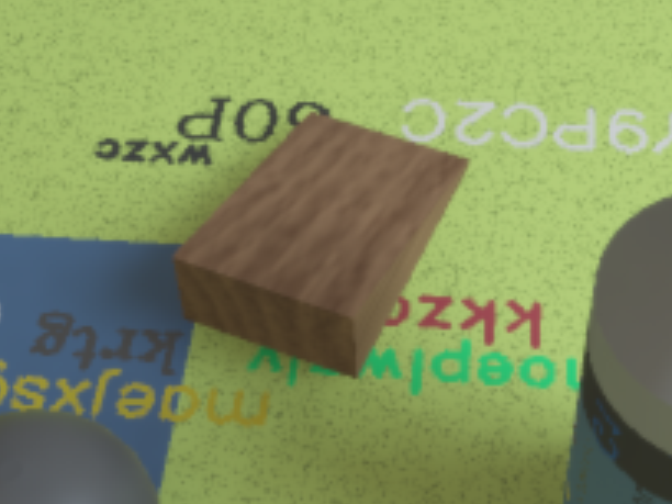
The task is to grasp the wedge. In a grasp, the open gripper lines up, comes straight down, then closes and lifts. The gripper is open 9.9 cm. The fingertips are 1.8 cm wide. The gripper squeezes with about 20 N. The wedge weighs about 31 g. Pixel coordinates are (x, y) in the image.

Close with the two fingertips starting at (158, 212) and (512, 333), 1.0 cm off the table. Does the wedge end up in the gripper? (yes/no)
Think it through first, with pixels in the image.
Way in: clear.
The fingers overlap it by 1.2 cm from their tips.
Width at the pads: 4.7 cm
Once gripped, the pads press on it head-on.
Weight: about 31 g
Center of mass: (314, 245), 0.7 cm horizontally from the middle of where it's gripped
The pads can hold that.
Answer: yes
